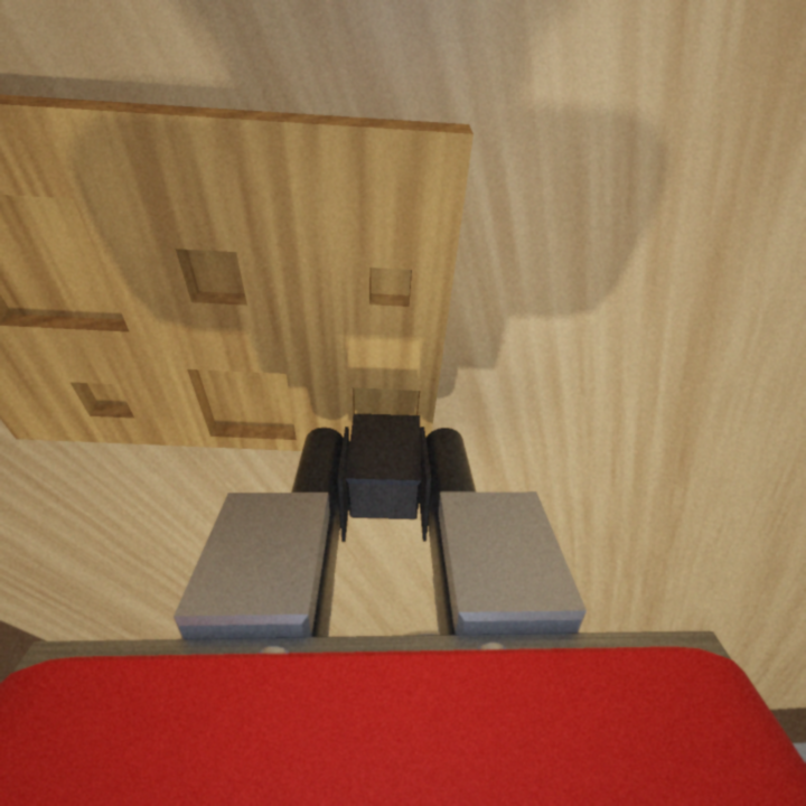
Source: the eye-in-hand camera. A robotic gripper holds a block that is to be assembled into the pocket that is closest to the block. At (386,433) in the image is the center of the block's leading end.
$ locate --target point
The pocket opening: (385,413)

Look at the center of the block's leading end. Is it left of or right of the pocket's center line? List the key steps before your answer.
Leading end at (386,433), pocket at (385,413)
Gap along the axis ≈ 8.3 mm
Pushed straight in, it lands at (387,415)
Its miss has a component of 2.3 px right
Scale that way ≈ 3.01 px/mm
Offset = 2.3 / 3.01 = 0.8 mm
=> Right

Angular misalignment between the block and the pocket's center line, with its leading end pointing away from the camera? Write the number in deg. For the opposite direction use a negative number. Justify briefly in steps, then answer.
Leading end at (386,433)
20 mm back along its center line: (384,487)
If it were straight, that would be at (384,484)
The difference has a component of 2.9 px farther from the camera
At about 2.12 px/mm, that's 2.9 / 2.12 = 1.4 mm
Its tail end leans asin(1.4 / 20) = 4° that way, so its leading end points closer to the camera
=> -4

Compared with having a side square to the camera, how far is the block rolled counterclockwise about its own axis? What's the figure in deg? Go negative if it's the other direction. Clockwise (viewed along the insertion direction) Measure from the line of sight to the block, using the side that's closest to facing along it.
+2

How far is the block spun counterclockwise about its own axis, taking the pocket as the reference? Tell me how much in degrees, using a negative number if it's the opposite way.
+1
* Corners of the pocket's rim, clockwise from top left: (352,387), (420,390), (415,437), (353,434)
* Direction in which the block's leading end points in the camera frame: [0.01, -0.73, 0.69]
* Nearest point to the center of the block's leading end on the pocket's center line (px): (384,431)
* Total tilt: 4°
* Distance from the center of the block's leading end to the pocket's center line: 1.1 mm
